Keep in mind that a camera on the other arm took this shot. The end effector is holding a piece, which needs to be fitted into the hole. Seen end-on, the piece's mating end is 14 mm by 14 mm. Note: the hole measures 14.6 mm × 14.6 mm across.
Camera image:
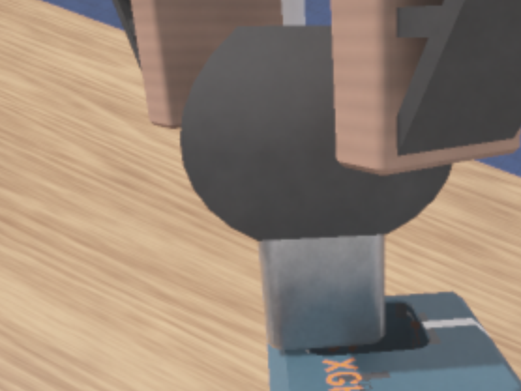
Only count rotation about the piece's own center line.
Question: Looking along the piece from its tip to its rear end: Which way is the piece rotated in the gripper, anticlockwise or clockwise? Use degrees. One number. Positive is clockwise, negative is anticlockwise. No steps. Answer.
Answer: -31
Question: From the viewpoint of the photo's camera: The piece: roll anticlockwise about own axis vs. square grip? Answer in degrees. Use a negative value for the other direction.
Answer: -31
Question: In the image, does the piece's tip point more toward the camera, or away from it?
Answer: away
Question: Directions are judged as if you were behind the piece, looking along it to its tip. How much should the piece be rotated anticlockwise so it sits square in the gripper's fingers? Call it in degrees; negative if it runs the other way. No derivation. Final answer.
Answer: 31
